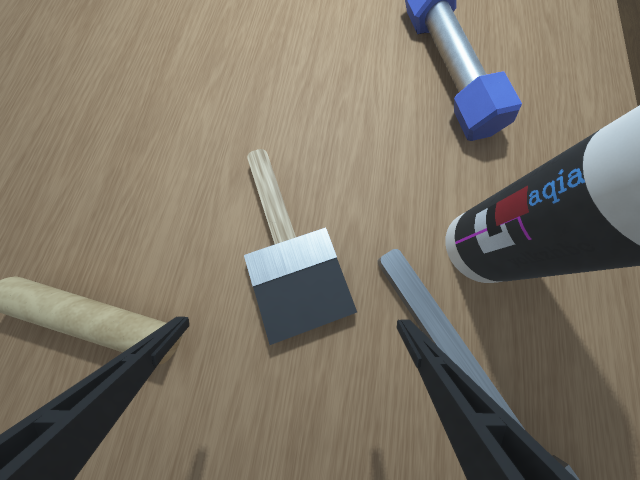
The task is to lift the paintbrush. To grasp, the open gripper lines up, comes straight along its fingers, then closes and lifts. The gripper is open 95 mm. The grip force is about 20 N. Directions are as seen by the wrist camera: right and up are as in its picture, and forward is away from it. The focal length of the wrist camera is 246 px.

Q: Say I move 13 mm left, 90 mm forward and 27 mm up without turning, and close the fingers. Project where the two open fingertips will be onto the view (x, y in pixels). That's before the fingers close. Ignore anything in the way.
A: (231, 252) and (346, 254)

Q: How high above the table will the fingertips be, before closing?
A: 6 mm

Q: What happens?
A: It's held firmly, and lifts cleanly.

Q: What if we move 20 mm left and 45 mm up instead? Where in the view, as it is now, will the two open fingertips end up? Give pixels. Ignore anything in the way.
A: (146, 222) and (353, 226)
